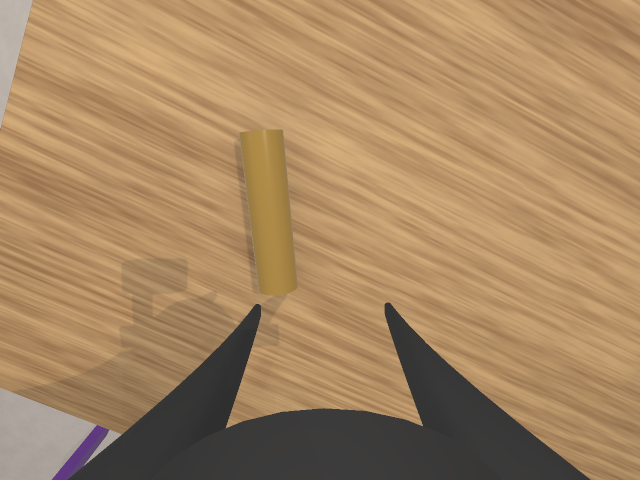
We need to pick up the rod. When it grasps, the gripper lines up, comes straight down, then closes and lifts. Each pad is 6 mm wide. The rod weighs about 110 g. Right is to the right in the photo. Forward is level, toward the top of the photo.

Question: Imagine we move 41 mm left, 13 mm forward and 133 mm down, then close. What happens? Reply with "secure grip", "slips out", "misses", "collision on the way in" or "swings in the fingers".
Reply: secure grip
